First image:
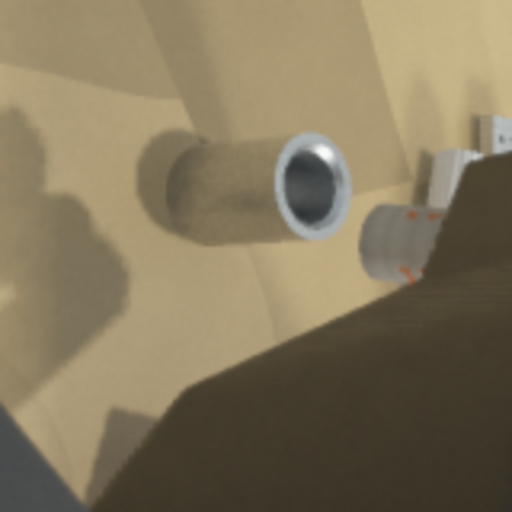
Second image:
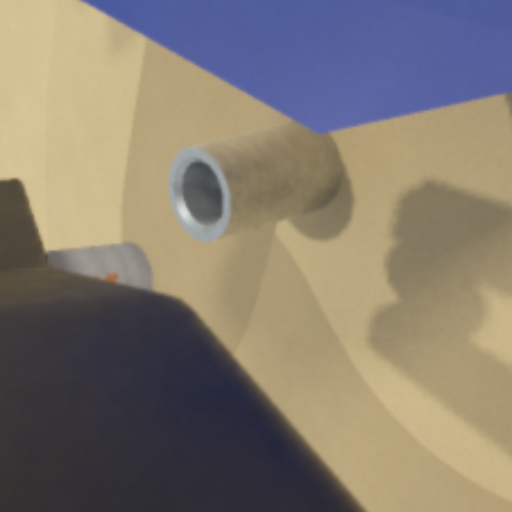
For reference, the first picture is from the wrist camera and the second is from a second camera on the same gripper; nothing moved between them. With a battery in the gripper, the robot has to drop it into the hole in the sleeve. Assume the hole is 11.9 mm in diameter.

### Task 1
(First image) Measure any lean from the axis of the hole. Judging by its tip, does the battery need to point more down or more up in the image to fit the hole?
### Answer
down
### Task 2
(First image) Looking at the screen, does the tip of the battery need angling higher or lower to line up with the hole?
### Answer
Lower
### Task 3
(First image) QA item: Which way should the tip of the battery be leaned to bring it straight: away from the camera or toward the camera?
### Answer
The tip should be leaned 6° away from the camera.
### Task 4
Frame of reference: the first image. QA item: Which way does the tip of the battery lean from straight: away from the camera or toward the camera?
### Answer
The tip leans 6° toward the camera.
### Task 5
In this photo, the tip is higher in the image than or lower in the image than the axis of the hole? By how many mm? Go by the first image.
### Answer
8.7 mm lower
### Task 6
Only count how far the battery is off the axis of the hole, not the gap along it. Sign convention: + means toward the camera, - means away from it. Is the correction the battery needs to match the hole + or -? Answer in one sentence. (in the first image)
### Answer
The correction is -.
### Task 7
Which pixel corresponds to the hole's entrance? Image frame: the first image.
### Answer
(315, 186)
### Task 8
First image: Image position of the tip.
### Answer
(378, 241)
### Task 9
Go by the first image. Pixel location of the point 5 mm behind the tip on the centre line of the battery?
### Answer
(411, 244)
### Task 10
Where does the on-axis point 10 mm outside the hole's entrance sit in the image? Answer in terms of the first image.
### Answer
(364, 182)
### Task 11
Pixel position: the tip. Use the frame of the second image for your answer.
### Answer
(134, 276)
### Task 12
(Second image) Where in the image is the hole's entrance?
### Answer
(197, 195)
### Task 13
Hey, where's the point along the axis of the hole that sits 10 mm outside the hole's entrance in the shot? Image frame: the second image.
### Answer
(148, 208)
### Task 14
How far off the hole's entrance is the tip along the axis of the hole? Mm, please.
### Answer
24.4 mm
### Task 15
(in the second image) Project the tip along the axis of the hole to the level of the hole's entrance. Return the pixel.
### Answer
(269, 236)
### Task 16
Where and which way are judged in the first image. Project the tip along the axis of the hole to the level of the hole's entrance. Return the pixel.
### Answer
(244, 248)
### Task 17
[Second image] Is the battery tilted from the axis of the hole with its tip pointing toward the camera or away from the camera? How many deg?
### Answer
4 degrees away
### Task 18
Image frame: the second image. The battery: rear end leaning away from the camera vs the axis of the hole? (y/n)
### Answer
no
